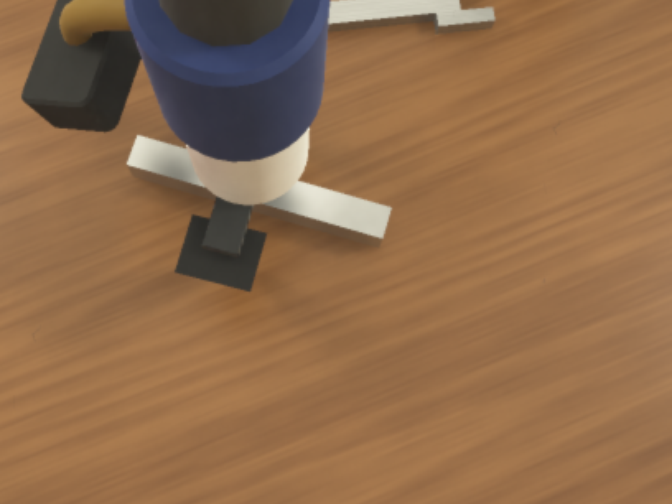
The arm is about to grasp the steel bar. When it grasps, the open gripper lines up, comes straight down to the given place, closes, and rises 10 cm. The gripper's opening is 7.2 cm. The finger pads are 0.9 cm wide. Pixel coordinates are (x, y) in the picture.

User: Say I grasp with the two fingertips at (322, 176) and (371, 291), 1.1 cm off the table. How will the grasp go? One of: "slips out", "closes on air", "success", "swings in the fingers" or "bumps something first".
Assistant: swings in the fingers
